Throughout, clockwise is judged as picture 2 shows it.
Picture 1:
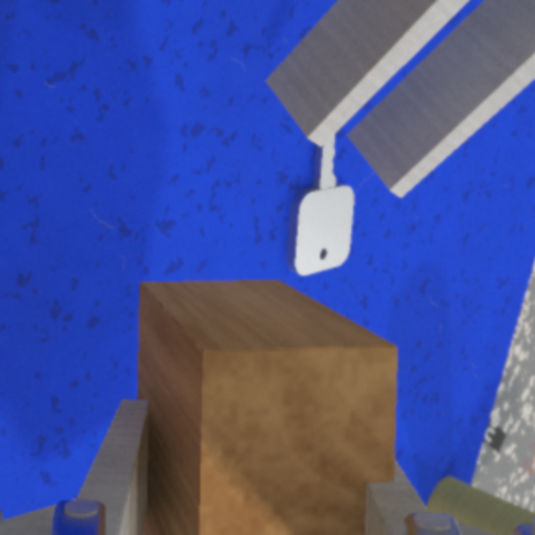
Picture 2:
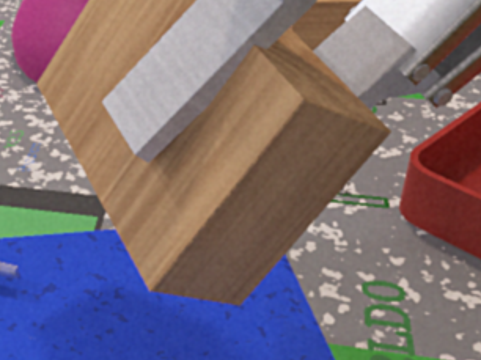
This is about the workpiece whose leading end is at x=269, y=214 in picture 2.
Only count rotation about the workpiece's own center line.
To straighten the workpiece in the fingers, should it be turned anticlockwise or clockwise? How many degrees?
13.8 deg clockwise

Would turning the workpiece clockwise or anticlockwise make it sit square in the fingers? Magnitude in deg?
13.8 deg clockwise
